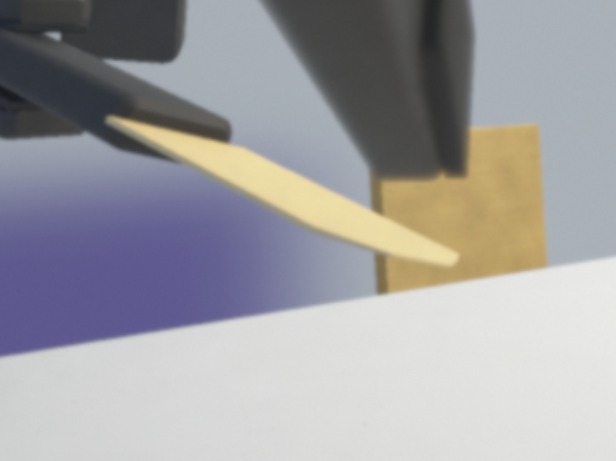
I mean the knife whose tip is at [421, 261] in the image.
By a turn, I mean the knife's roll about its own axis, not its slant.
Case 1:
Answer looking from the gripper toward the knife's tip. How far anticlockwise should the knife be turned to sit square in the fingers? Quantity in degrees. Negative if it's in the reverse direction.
-16
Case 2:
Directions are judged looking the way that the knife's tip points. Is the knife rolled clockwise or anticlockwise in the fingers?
Anticlockwise
